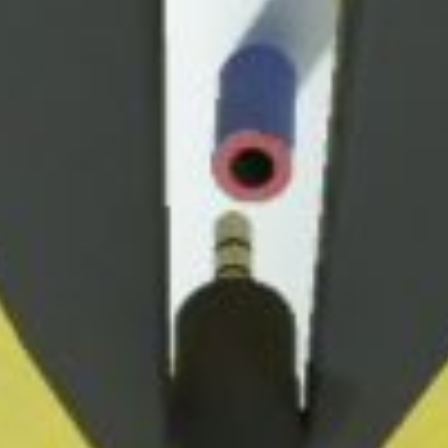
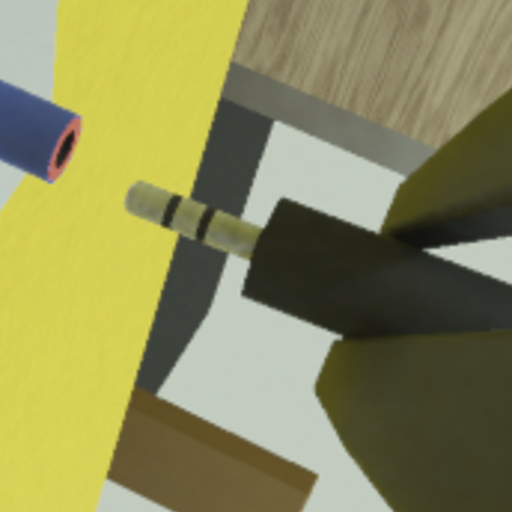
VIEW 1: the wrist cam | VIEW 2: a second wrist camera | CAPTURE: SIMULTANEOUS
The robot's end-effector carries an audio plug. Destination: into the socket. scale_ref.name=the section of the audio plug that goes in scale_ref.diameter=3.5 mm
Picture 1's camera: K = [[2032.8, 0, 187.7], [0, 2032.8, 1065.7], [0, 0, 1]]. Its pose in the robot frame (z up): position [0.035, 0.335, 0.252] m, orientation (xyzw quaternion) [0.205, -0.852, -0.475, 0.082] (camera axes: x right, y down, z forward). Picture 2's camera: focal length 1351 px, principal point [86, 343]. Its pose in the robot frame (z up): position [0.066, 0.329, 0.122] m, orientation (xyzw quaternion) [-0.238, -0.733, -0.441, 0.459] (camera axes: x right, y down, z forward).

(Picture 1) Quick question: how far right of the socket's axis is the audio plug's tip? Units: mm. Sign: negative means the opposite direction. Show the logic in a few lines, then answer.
Tip at [232, 224], socket at [252, 167]
Gap along the axis ≈ 7.8 mm
Pushed straight in, it lands at [236, 170]
Its miss has a component of 15.6 px left
Scale that way ≈ 11.22 px/mm
Offset = 15.6 / 11.22 = 1.4 mm
Answer: -1.4
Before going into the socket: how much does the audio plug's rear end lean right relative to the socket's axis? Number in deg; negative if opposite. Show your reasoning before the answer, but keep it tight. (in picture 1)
Tip at [232, 224]
20 mm back along its center line: [235, 377]
If it were straight, that would be at [221, 376]
The difference has a component of 13.5 px right
At about 12.21 px/mm, that's 13.5 / 12.21 = 1.1 mm
Its rear end leans asin(1.1 / 20) = 3° that way, so its tip points left
Answer: +3
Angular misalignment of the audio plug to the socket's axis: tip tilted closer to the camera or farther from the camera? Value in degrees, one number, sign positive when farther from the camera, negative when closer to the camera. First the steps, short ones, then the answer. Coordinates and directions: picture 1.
If it were straight, the audio plug would be seen about 35° from end-on
It's seen about 35° from end-on
Its rear end leans 35 - 35 = 0°
Answer: 0
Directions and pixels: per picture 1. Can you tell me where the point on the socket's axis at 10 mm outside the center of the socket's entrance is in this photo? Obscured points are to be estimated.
[247, 237]
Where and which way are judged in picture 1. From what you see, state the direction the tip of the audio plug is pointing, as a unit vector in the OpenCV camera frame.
[0.00, -0.84, 0.53]
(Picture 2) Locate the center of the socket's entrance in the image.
[64, 149]
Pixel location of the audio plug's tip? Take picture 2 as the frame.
[129, 194]
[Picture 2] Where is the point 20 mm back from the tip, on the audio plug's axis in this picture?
[320, 269]
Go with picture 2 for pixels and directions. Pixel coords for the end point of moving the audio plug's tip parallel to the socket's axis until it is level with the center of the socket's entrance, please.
[59, 162]
